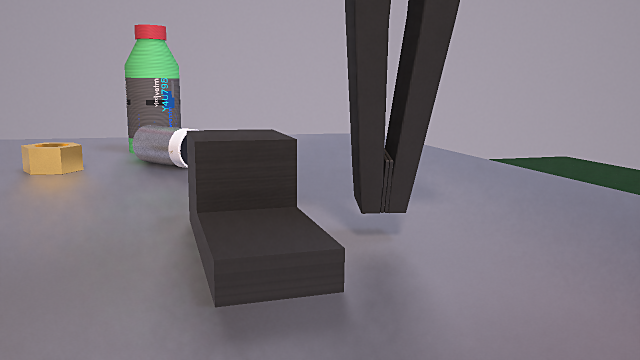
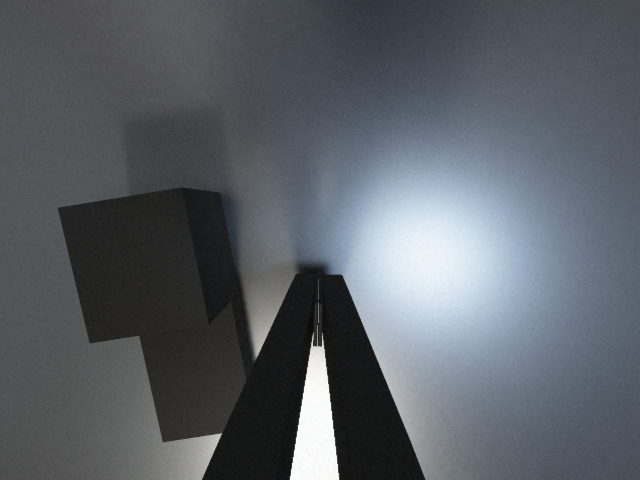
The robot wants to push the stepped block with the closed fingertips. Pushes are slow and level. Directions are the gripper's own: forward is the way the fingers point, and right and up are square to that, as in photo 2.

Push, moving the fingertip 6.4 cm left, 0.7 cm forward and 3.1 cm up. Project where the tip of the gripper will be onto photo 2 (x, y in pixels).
(178, 221)

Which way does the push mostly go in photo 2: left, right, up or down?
left

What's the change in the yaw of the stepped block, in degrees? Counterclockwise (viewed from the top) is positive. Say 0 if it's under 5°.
24
